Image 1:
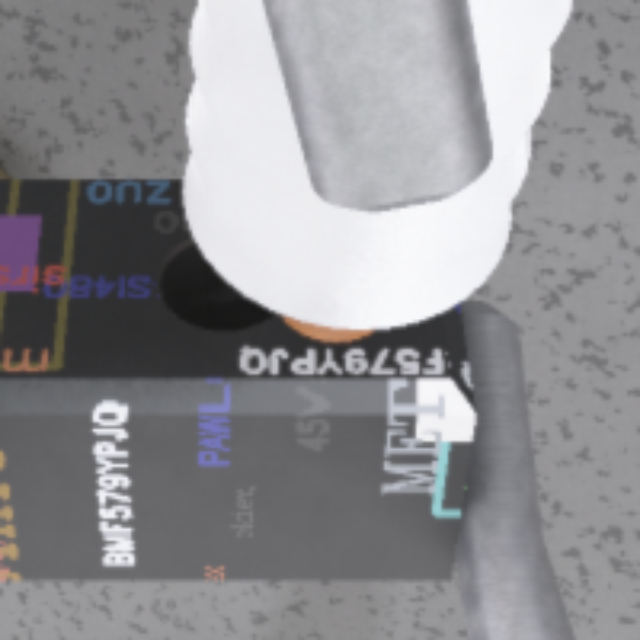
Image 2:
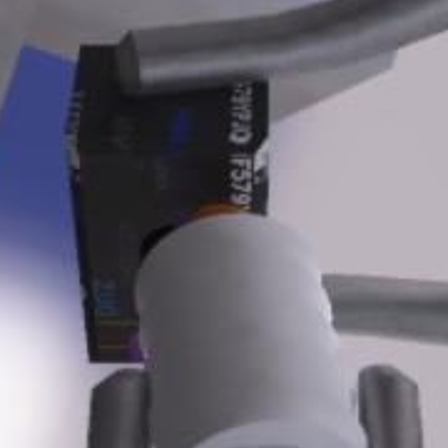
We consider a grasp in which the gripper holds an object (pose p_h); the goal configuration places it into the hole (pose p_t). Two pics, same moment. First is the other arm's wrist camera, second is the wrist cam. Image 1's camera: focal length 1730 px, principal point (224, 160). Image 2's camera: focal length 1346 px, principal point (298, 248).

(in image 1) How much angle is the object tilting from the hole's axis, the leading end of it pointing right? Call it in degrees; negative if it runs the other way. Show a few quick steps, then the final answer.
Leading end at (332, 291)
10 mm back along its center line: (348, 188)
If it were straight, that would be at (339, 172)
The difference has a component of 8.8 px right
At about 17.16 px/mm, that's 8.8 / 17.16 = 0.5 mm
Its rear end leans asin(0.5 / 10) = 3° that way, so its leading end points left
=> -3
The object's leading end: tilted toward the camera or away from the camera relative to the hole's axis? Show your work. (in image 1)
Leading end at (332, 291)
10 mm back along its center line: (348, 188)
If it were straight, that would be at (339, 172)
The difference has a component of 14.9 px toward the camera
At about 11.51 px/mm, that's 14.9 / 11.51 = 1.3 mm
Its rear end leans asin(1.3 / 10) = 7° that way, so its leading end points away from the camera
=> away
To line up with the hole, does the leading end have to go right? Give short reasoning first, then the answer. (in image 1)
Leading end at (332, 291), hole at (224, 280)
Gap along the axis ≈ 3.9 mm
Pushed straight in, it lands at (329, 333)
Its miss has a component of 106.6 px right
Scale that way ≈ 15.39 px/mm
Offset = 106.6 / 15.39 = 6.9 mm
=> no
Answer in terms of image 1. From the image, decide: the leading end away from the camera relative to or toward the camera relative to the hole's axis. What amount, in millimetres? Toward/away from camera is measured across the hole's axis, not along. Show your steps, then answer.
Image 1: leading end at (332, 291), hole at (224, 280)
Image 2: leading end at (218, 232), hole at (177, 255)
Let g be the gap along the axis, d the offset away from image 1's camera, and s the offset to the right in image 1
s ≈ 6.9 mm
In image 1 it looks -0.7 mm out along the axis: 0.7 g + 0.71 d - 0.03 s = -0.7
In image 2 it looks 4.2 mm across the axis (right is positive): -1.0 d - 0.04 s = 4.2
Solving: g = 3.8 mm, d = -4.5 mm
=> 4.5 mm toward
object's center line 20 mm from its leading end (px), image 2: (241, 358)
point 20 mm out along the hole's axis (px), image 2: (168, 385)
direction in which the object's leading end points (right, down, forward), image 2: [-0.16, -0.62, 0.77]
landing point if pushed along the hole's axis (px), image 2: (219, 209)
